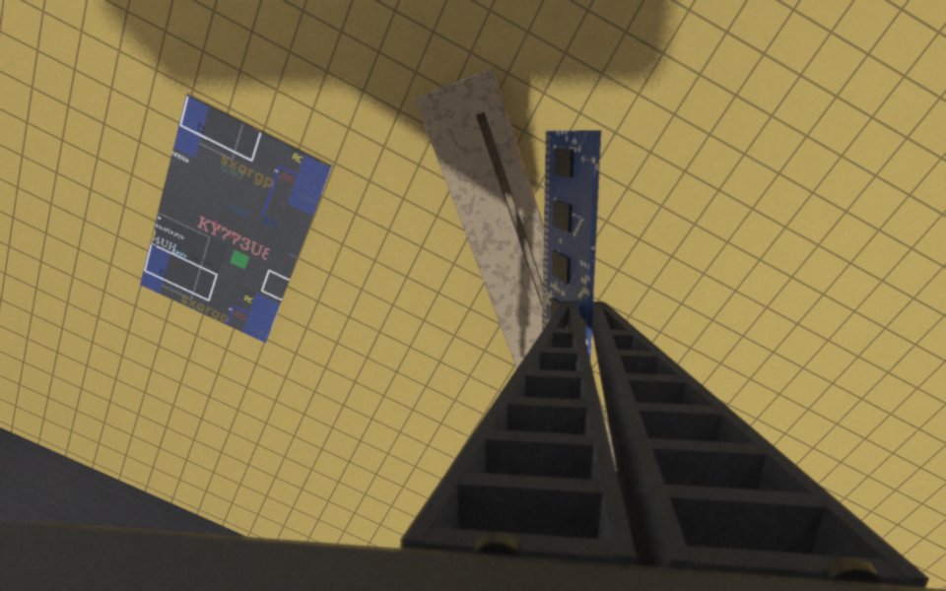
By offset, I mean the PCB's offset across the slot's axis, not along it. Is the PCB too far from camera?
Yes

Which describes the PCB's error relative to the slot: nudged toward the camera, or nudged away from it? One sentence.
It's nudged away from the camera.

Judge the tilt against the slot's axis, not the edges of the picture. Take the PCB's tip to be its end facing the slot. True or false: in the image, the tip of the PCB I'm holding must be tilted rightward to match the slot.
True

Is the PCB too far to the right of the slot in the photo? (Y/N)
Y

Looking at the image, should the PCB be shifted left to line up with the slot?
Yes

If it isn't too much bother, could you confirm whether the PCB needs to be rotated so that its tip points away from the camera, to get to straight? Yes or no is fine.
No

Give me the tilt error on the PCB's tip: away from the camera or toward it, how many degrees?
Away from the camera, 6°

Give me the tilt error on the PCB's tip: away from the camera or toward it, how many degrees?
Away from the camera, 6°

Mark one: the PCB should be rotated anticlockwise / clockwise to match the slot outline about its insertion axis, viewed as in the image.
anticlockwise

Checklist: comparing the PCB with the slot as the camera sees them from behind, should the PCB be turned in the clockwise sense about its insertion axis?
No

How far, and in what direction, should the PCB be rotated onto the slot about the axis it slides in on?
20 degrees counterclockwise
